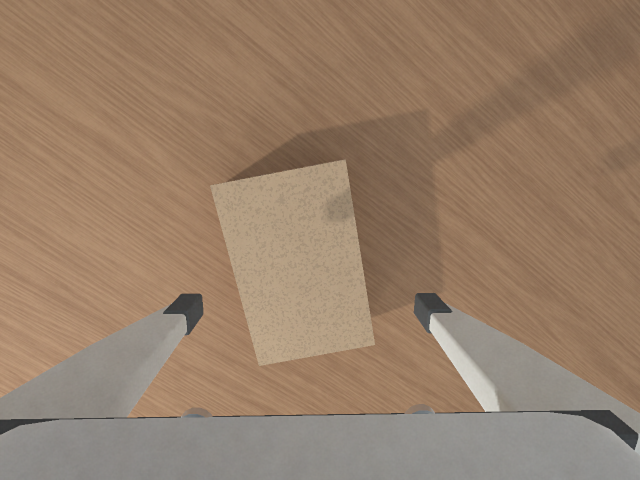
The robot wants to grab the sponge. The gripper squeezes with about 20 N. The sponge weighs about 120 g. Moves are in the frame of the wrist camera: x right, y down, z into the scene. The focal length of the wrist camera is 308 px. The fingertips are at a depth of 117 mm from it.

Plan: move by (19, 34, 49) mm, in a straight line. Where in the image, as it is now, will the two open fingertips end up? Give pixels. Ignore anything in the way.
(273, 349) and (421, 347)

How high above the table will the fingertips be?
21 mm

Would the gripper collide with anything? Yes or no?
Yes

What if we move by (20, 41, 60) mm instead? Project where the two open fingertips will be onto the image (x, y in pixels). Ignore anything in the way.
(279, 354) and (417, 353)

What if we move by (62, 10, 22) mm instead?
(359, 315) and (534, 314)

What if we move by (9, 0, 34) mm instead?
(248, 289) and (411, 289)

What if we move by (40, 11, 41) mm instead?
(312, 309) and (466, 308)
